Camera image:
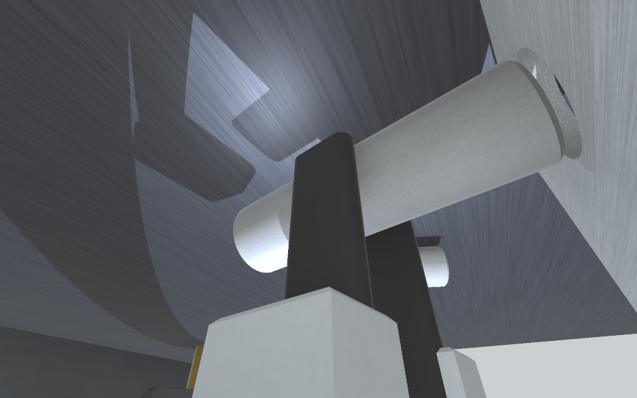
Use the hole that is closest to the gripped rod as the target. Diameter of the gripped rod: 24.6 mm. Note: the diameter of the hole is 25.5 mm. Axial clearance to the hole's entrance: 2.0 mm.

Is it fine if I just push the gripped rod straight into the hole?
Yes. It's lined up and straight, so slide it straight in.
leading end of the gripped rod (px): (535, 110)
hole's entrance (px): (545, 104)
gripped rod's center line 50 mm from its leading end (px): (339, 201)
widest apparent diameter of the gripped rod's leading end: 106 px
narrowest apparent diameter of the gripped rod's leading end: 29 px
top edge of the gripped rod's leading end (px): (511, 63)
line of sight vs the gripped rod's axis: 78°
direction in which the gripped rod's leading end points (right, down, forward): [0.79, -0.39, -0.47]
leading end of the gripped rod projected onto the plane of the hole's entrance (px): (546, 104)
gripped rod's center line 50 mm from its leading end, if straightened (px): (340, 200)
